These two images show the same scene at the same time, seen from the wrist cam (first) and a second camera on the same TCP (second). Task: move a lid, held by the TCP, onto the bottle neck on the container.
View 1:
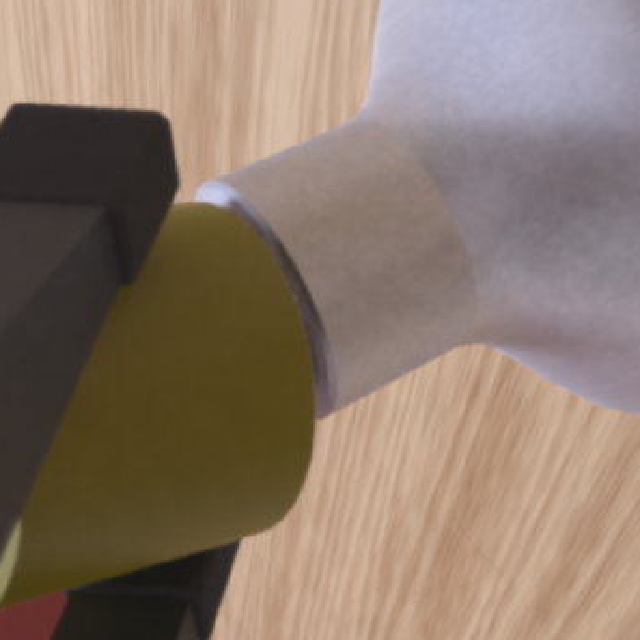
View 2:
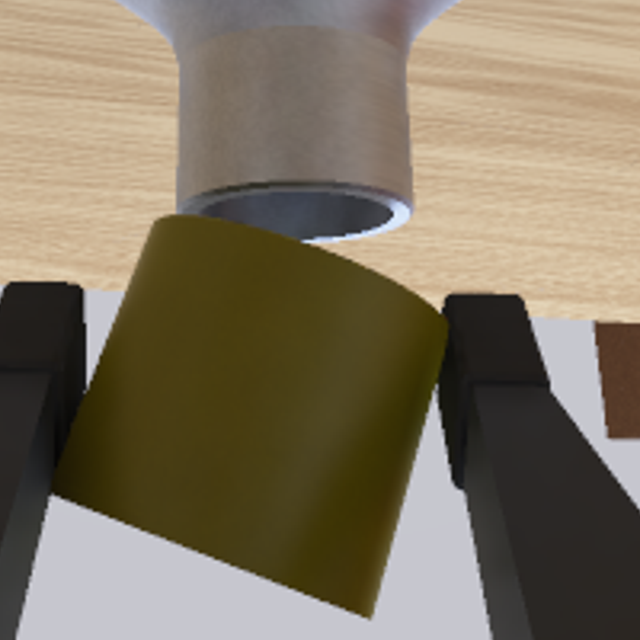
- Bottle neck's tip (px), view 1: (258, 305)
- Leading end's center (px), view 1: (219, 369)
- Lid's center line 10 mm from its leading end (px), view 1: (126, 387)
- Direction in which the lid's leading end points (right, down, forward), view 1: [0.69, -0.15, 0.71]
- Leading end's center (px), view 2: (298, 278)
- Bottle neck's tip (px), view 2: (295, 217)
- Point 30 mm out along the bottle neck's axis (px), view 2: (299, 503)
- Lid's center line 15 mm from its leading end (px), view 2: (252, 418)
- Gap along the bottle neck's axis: 8.1 mm
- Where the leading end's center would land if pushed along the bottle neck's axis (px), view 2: (297, 204)
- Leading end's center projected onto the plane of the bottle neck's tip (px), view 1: (288, 334)
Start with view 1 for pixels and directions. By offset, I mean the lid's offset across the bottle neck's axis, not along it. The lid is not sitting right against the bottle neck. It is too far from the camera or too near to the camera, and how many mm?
Too near to the camera, by 4.3 mm.
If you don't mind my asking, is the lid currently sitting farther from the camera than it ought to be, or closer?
closer
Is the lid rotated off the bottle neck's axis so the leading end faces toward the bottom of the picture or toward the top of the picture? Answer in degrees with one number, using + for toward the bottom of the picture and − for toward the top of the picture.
+13.7
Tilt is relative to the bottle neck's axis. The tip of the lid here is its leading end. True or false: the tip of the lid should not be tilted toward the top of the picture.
False
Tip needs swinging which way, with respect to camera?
Toward the camera.
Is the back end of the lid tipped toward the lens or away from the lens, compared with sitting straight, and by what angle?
Toward the lens, 14.2°
